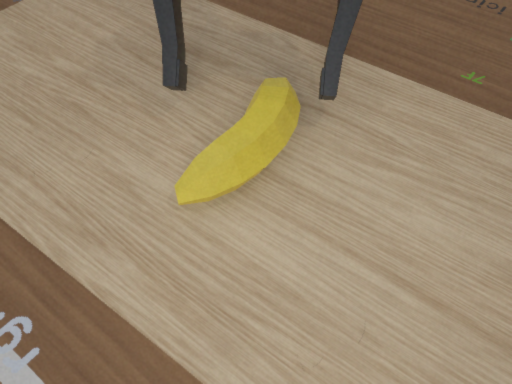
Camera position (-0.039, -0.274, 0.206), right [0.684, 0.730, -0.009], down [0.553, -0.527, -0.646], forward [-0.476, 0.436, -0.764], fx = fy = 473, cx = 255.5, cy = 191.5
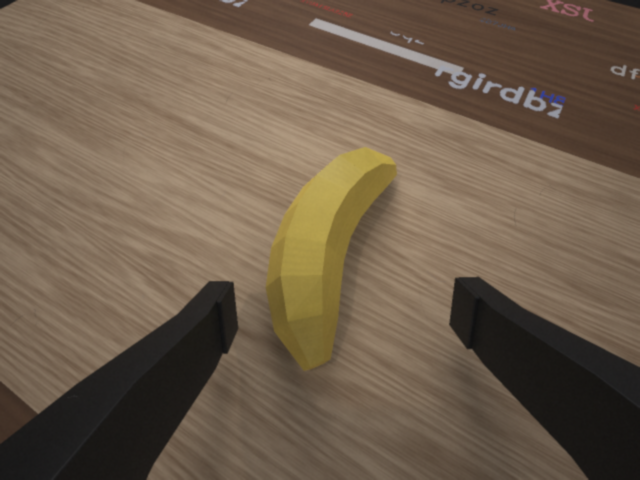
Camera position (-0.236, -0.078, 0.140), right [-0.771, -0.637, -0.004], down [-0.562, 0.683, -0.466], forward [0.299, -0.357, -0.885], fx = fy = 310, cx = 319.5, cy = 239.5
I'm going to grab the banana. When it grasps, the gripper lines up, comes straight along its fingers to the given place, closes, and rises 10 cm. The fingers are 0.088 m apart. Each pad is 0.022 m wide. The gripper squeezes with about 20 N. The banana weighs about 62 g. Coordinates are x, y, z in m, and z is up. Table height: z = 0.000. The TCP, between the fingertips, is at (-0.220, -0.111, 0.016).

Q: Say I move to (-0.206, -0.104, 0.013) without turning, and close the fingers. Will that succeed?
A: Yes.
